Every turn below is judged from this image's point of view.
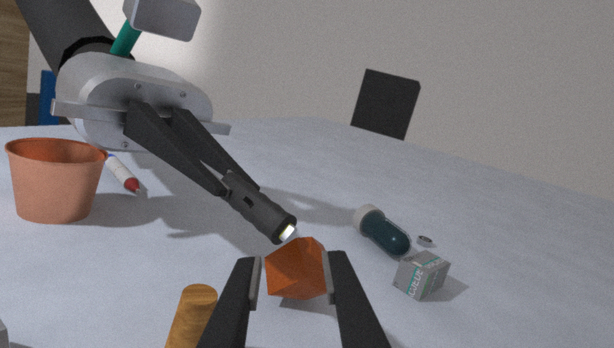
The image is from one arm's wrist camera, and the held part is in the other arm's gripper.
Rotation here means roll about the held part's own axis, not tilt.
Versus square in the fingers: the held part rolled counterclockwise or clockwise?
Clockwise
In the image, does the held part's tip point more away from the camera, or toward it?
Toward
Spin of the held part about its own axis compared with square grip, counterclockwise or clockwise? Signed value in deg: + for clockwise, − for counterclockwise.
32
